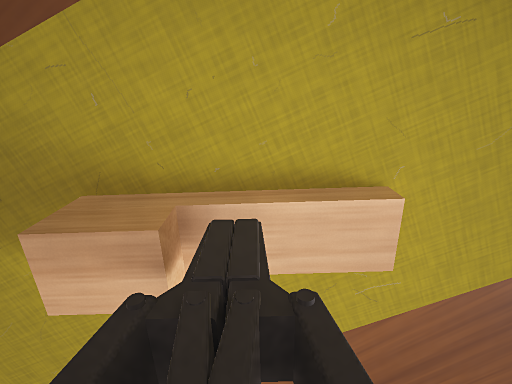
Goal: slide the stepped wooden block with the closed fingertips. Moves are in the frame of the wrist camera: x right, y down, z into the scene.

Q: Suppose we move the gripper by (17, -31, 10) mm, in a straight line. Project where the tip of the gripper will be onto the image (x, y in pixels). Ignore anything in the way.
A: (274, 176)

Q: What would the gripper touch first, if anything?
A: The stepped wooden block

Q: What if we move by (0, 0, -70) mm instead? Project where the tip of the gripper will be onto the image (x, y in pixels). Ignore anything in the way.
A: (206, 325)
